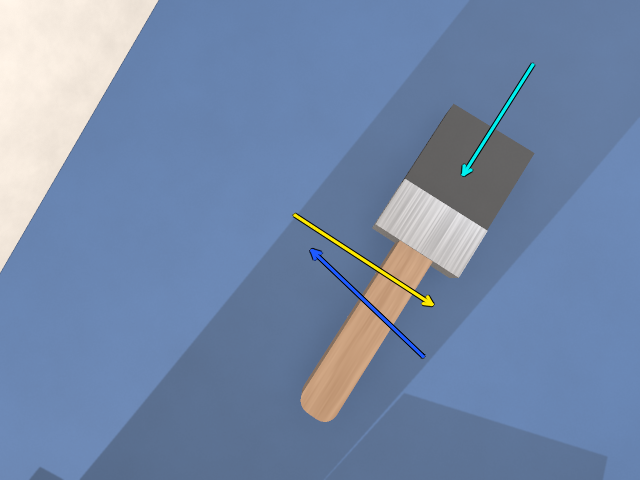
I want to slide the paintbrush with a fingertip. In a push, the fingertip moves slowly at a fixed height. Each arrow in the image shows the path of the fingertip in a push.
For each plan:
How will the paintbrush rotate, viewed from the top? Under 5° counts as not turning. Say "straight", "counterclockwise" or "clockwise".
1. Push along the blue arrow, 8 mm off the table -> clockwise
